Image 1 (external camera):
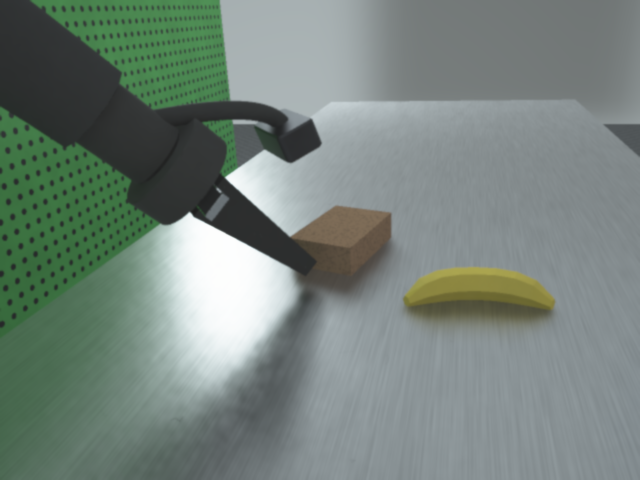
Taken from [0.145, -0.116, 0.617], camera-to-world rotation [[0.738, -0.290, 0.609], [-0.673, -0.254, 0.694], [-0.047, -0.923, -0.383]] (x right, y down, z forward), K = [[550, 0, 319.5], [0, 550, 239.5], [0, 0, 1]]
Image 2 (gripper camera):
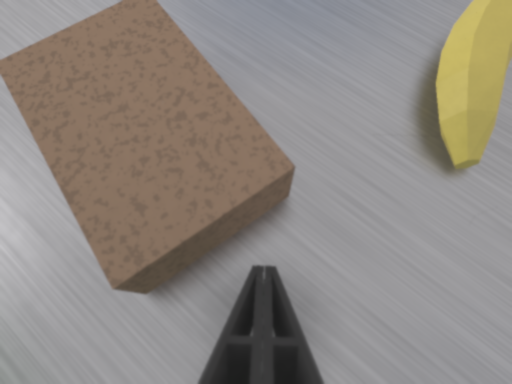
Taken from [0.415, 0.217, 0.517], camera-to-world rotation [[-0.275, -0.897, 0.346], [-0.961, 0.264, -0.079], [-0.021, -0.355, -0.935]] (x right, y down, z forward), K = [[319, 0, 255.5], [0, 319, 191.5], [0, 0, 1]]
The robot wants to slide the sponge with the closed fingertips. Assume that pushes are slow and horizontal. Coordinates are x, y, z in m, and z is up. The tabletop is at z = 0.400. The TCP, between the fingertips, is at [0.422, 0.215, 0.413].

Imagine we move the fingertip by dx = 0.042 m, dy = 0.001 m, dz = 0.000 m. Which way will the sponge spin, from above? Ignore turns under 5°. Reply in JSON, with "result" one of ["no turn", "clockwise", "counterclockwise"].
{"result": "counterclockwise"}

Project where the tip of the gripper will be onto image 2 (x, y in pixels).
[227, 170]

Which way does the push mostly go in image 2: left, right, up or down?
up

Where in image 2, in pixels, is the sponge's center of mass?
[146, 131]
